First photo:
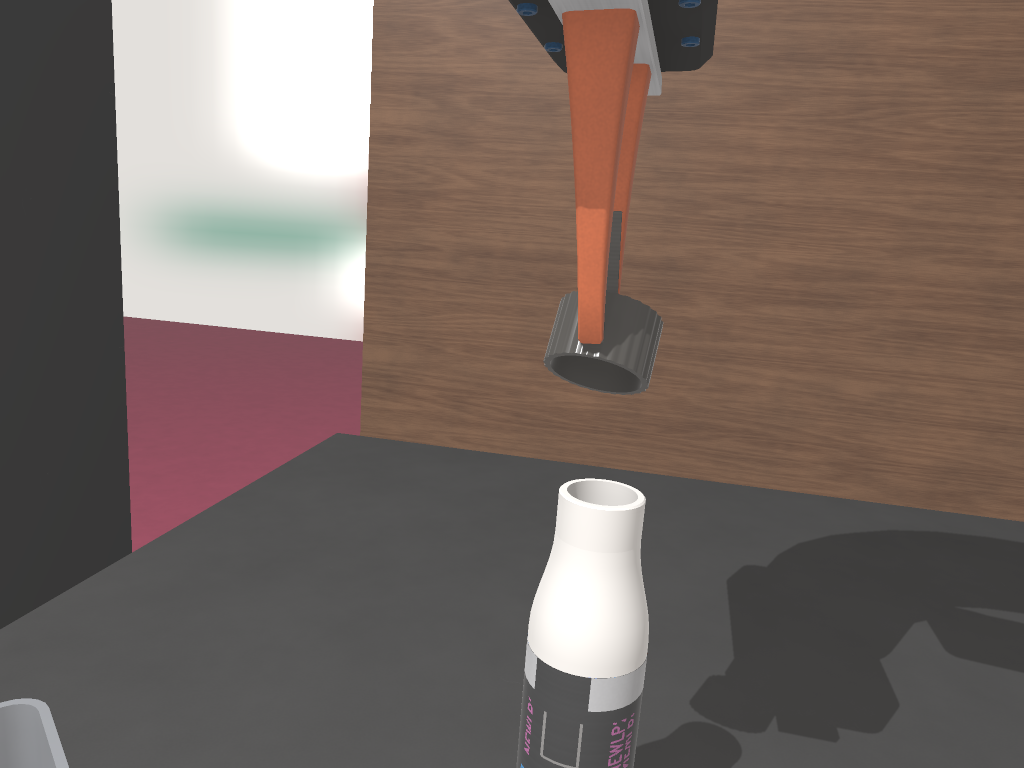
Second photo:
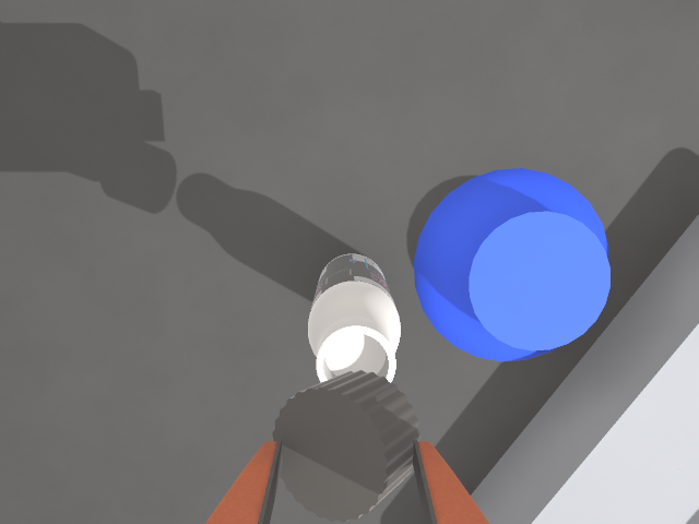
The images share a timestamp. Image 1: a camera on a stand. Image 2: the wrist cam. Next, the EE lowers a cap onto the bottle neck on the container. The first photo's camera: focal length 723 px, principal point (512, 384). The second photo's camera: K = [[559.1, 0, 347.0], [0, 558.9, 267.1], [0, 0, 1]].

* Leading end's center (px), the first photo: (595, 374)
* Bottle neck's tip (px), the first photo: (602, 492)
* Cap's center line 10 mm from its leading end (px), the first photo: (603, 341)
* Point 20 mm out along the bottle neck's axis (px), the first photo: (609, 424)
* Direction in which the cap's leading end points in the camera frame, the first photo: [-0.27, 0.92, -0.27]
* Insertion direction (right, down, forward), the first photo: [-0.07, 0.98, 0.20]
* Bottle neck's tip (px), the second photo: (356, 365)
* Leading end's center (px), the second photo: (365, 429)
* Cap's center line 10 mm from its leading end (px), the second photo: (345, 442)
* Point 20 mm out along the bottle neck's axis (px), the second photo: (357, 389)
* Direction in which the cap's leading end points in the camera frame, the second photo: [0.49, -0.04, 0.87]
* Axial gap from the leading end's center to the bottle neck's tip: 33.9 mm
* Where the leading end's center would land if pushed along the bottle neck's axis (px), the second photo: (361, 380)
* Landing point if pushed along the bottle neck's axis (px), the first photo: (583, 491)

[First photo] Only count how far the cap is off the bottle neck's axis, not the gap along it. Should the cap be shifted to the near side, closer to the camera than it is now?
No

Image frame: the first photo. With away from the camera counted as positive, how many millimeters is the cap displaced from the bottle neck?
-1.2 mm

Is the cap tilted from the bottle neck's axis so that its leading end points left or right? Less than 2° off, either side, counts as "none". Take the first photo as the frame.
Left

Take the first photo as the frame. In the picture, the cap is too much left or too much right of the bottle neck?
Too much left

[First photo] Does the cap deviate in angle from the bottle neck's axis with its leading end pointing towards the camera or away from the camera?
Towards

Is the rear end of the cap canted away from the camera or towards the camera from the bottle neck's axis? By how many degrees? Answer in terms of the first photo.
29.1° away

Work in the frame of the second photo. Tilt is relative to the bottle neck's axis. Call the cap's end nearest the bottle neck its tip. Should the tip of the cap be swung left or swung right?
It should be swung left.

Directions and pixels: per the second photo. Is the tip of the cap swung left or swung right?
It's swung right.
